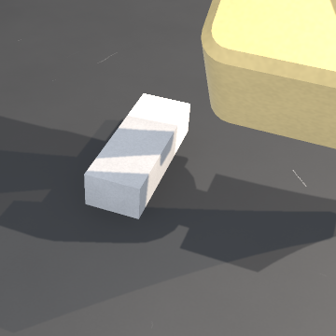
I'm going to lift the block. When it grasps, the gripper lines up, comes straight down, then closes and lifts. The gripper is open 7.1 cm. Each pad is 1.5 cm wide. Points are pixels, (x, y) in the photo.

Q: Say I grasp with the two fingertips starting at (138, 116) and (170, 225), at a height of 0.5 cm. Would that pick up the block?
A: No.
